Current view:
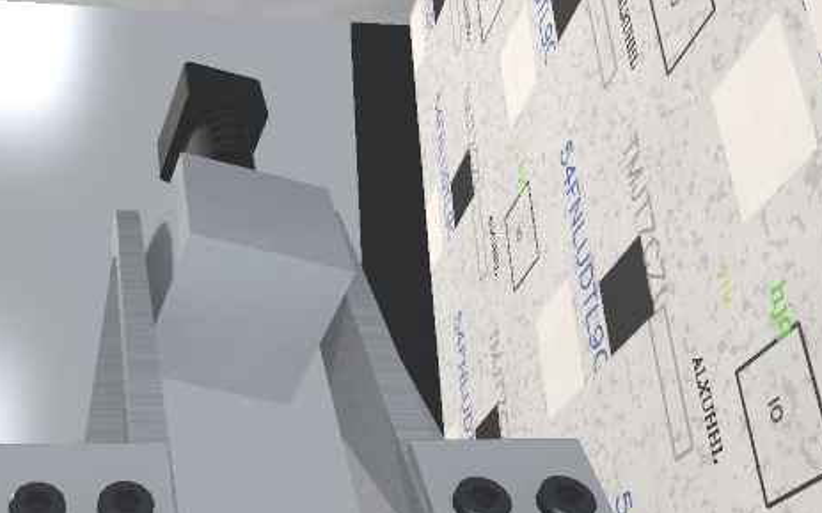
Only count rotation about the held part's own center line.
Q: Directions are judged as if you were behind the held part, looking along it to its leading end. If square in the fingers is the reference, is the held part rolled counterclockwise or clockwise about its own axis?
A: clockwise

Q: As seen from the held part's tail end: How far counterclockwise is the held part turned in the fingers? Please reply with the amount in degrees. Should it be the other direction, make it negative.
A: -13
